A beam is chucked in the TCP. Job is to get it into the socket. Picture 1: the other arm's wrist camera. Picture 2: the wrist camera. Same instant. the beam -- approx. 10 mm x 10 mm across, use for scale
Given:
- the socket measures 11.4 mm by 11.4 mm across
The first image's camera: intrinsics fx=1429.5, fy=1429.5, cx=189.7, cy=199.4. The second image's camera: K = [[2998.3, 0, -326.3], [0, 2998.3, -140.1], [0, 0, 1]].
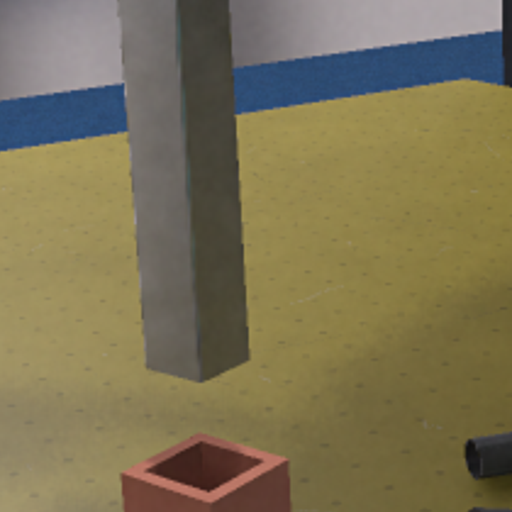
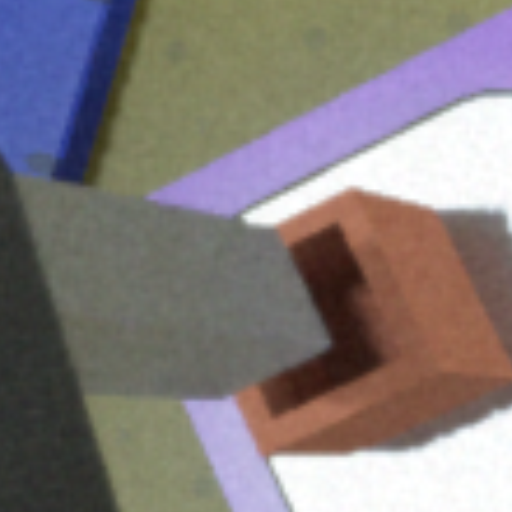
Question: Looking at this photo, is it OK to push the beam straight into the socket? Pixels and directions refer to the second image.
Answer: Yes. It's lined up and straight, so slide it straight in.
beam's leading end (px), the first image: (197, 363)
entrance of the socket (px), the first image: (204, 465)
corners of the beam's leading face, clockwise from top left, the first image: (143, 368), (194, 345), (252, 359), (201, 383)
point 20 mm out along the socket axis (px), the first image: (195, 321)
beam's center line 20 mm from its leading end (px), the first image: (187, 214)
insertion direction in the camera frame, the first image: [0.06, 0.97, 0.24]
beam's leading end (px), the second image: (243, 312)
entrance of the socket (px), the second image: (305, 320)
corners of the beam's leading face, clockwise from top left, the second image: (156, 279), (273, 220), (332, 346), (213, 404)
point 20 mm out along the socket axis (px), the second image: (216, 309)
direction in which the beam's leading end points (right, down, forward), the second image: [0.50, 0.17, 0.85]
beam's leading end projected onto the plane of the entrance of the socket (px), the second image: (305, 320)
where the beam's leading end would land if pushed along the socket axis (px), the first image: (204, 465)
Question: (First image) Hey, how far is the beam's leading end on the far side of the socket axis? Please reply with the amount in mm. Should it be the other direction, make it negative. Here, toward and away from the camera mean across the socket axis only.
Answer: 0.0
